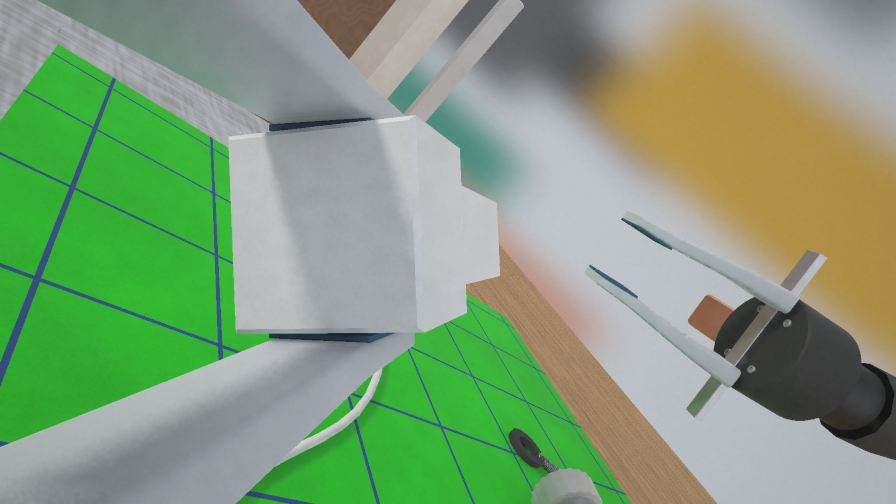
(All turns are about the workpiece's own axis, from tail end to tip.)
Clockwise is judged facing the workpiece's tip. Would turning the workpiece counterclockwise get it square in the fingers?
Yes
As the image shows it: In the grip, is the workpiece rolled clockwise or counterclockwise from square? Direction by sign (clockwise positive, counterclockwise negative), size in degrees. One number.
-2.6
